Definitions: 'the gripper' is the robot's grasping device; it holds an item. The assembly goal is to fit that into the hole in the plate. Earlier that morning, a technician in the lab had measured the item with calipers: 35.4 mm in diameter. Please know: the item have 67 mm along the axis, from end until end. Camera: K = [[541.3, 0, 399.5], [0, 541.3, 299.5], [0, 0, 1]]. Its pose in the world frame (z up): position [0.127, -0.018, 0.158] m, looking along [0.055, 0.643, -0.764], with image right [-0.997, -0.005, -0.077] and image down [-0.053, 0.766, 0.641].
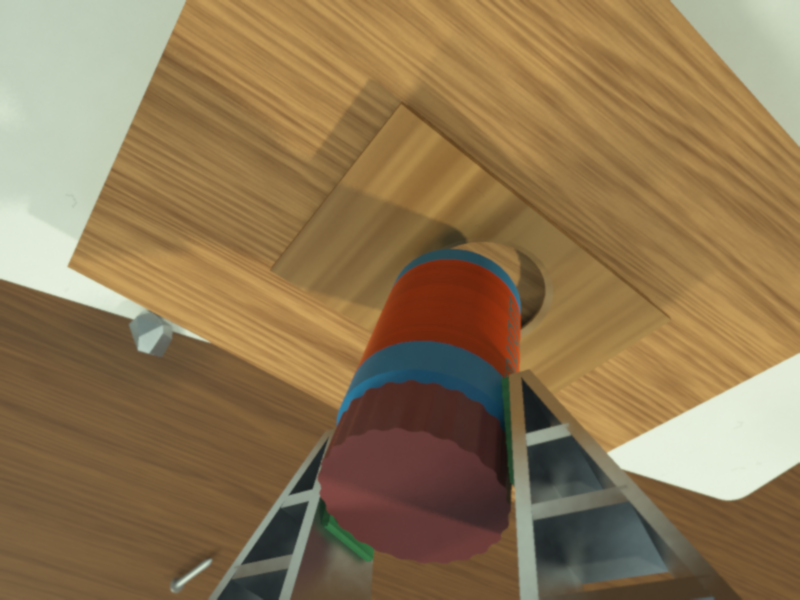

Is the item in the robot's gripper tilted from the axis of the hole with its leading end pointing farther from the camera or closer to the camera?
Farther

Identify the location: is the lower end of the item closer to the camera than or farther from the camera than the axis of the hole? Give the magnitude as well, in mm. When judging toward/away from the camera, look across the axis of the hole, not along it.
6.5 mm closer

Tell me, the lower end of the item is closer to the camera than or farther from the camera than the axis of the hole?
Closer

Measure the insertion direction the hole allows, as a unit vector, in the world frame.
[0.00, 0.00, -1.00]

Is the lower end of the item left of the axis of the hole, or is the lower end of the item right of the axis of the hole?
Left

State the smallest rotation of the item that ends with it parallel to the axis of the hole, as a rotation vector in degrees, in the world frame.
[-9, -7, 0]

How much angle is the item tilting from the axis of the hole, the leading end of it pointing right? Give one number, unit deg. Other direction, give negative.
6

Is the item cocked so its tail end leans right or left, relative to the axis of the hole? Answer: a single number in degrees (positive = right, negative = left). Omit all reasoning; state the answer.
-6

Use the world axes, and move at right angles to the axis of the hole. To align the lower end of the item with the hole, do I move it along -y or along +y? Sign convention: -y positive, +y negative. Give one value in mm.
-5.7

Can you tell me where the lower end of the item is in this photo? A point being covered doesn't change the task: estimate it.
(455, 304)

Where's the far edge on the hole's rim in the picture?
(480, 343)

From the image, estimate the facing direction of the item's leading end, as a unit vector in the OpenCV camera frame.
[0.20, -0.50, 0.84]

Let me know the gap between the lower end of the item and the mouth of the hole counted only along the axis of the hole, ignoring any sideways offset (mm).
10.3

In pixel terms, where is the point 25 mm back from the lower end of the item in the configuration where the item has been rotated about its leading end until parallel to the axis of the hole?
(455, 371)

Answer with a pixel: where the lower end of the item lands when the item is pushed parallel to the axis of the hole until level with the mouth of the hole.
(455, 281)

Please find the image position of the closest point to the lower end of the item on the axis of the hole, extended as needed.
(481, 321)

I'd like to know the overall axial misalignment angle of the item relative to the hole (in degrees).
12
